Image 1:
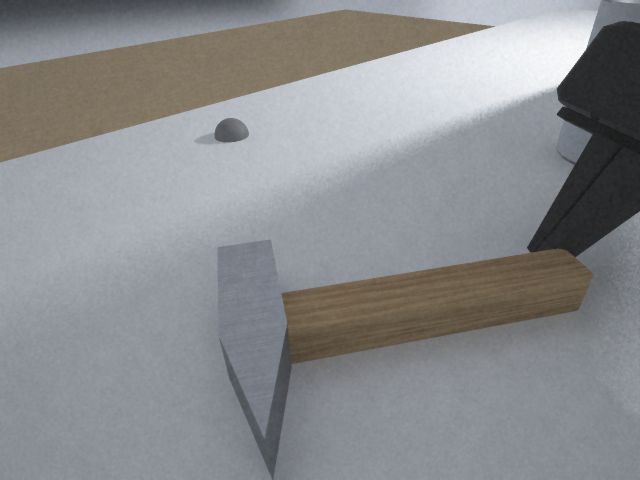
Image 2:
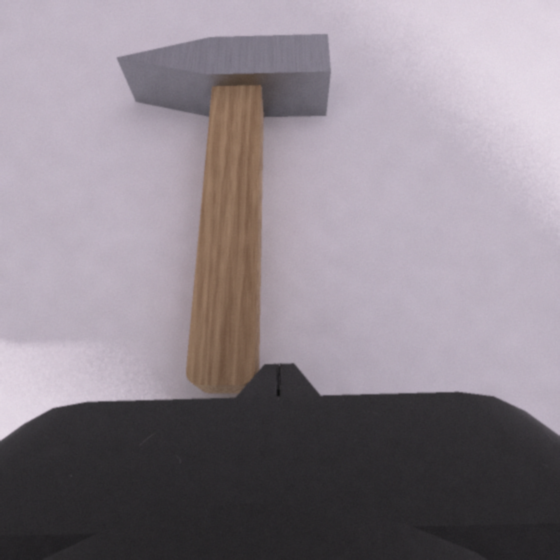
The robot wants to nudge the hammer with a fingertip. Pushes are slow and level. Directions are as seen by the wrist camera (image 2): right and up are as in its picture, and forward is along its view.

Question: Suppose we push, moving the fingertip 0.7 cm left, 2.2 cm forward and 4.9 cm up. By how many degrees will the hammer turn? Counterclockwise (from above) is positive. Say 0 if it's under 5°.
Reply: 0

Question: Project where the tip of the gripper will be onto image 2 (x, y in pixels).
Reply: (265, 263)

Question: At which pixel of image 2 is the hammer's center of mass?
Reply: (245, 88)
